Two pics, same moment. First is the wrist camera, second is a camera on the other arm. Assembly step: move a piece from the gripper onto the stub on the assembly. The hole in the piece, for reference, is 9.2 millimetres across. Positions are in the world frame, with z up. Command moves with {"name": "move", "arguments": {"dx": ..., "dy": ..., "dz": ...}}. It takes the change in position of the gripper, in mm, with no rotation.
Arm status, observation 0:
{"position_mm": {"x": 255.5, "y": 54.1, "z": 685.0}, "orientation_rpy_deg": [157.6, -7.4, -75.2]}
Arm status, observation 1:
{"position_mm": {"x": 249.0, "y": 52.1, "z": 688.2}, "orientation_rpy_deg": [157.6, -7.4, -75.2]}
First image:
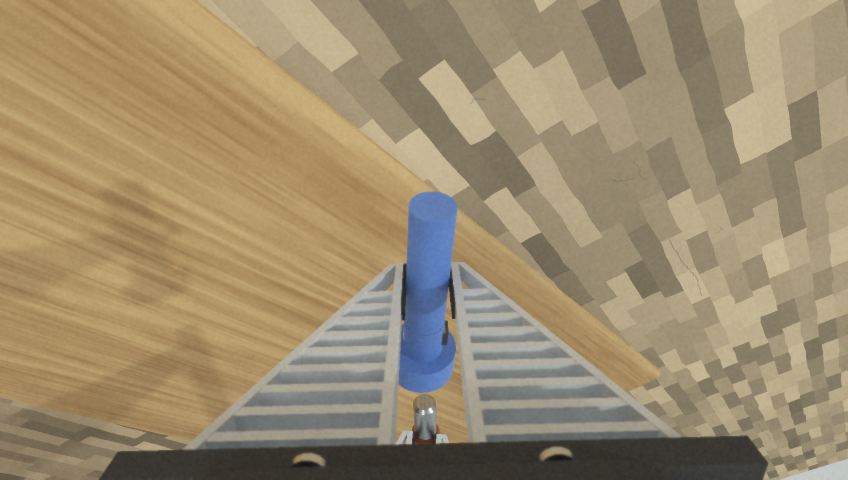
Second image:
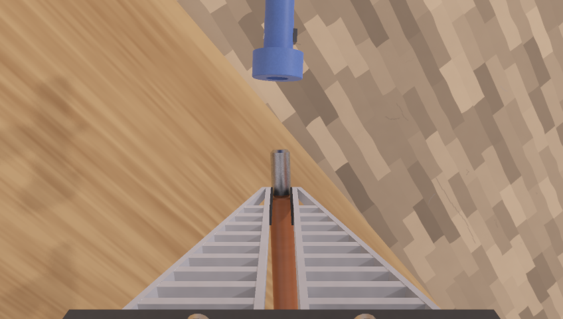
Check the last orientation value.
[157.6, -7.4, -75.2]
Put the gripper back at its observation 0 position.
{"name": "move", "arguments": {"dx": 6.5, "dy": 2.0, "dz": -3.2}}
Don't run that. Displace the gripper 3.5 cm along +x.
{"name": "move", "arguments": {"dx": 35.0, "dy": 0.0, "dz": 0.0}}
